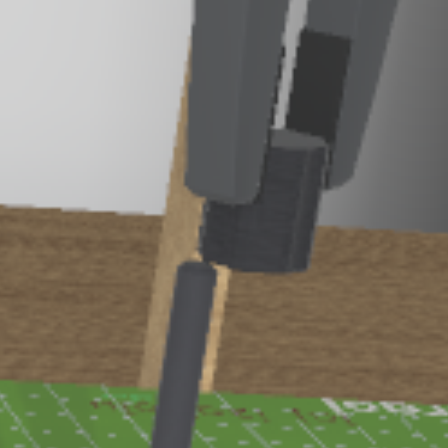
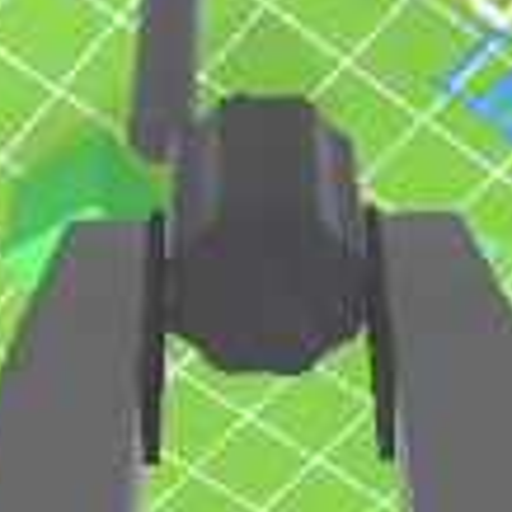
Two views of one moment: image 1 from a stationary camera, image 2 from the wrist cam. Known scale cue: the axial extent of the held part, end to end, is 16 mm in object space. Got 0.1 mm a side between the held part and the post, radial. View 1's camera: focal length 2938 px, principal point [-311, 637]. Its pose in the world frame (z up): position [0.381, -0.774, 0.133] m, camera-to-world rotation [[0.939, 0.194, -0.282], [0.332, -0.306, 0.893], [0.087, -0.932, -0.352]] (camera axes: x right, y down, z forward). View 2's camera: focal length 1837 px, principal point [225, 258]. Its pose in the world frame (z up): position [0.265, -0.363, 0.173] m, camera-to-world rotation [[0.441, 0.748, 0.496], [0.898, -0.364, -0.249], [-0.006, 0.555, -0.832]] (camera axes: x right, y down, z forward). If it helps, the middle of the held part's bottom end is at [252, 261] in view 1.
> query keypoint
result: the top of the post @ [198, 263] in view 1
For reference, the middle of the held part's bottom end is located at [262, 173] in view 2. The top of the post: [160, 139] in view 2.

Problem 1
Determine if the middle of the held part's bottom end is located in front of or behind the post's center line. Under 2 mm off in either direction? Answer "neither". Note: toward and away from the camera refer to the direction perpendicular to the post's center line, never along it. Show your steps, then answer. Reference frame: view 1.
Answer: View 1: leading end at [252, 261], post at [198, 263]
View 2: leading end at [262, 173], post at [160, 139]
Let g be the gap along the axis, d the offset away from view 1's camera, and s the offset to the right in view 1
s ≈ 6.8 mm
In view 1 it looks 1.2 mm out along the axis: 0.98 g + 0.21 d = 1.2
In view 2 it looks 8.0 mm across the axis (right is positive): 0.78 d + 0.62 s = 8.0
Solving: g = 0.2 mm, d = 4.9 mm
So: Behind
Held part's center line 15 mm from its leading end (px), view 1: [270, 148]
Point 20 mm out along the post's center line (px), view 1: [221, 110]
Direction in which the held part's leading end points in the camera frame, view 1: [-0.09, 0.93, 0.35]
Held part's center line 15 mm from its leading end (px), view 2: [265, 283]
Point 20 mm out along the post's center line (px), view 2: [150, 288]
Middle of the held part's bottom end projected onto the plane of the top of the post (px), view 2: [262, 172]
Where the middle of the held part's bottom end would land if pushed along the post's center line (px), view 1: [251, 262]
